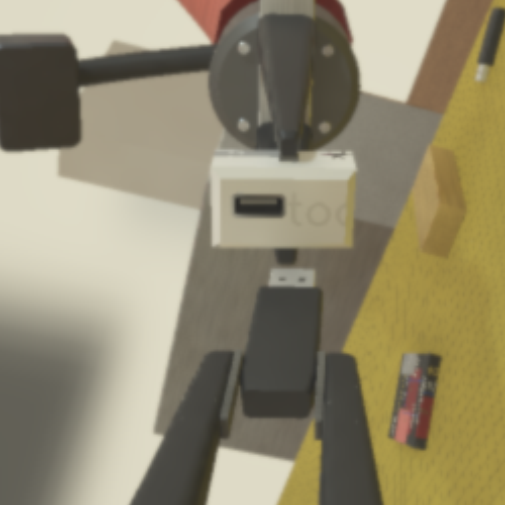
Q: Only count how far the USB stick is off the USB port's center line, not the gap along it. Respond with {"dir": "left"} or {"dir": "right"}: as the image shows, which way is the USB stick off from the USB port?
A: {"dir": "right"}

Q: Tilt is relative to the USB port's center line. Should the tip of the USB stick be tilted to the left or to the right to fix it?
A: The tip should be tilted to the left.

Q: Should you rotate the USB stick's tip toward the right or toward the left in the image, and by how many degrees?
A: Toward the left, 5°

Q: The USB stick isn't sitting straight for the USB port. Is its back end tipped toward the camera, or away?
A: Away

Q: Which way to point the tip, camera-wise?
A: Away from the camera.

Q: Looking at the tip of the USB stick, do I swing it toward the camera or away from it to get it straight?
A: Away

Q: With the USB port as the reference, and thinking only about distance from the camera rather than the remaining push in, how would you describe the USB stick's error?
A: Further from the camera than the target

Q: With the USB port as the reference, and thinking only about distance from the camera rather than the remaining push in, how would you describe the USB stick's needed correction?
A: Closer to the camera

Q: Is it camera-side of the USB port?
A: No.
